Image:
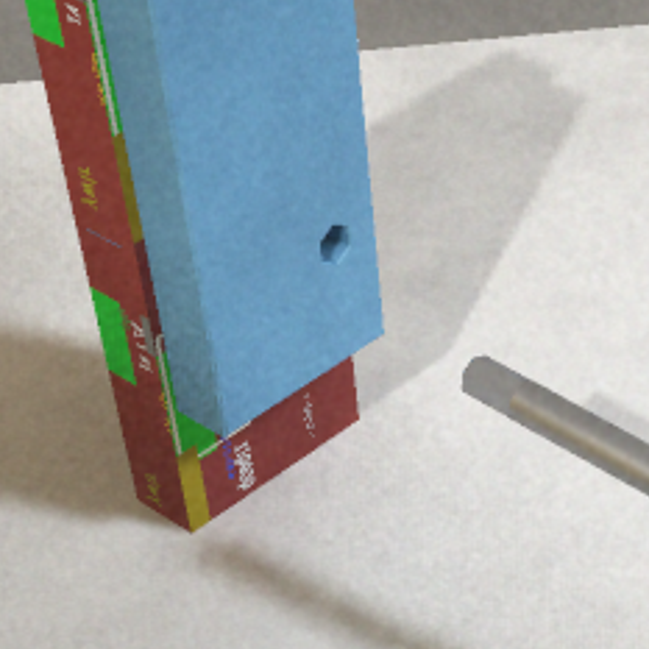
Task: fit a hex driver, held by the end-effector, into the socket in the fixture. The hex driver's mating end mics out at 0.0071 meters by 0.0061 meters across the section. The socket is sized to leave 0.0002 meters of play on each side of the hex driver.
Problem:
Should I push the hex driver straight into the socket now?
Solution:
No. Tilt the hex driver's back end 6° to the near side, pivoting on its tip. Shift the hex driver 9 mm toward the top of the picture and 9 mm to the far side. Then slide it straight in.
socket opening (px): (335, 244)
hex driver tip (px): (472, 372)
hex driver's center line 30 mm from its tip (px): (625, 457)
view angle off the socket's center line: 51°
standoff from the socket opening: 42 mm
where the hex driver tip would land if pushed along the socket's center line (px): (284, 275)
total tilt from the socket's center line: 6°
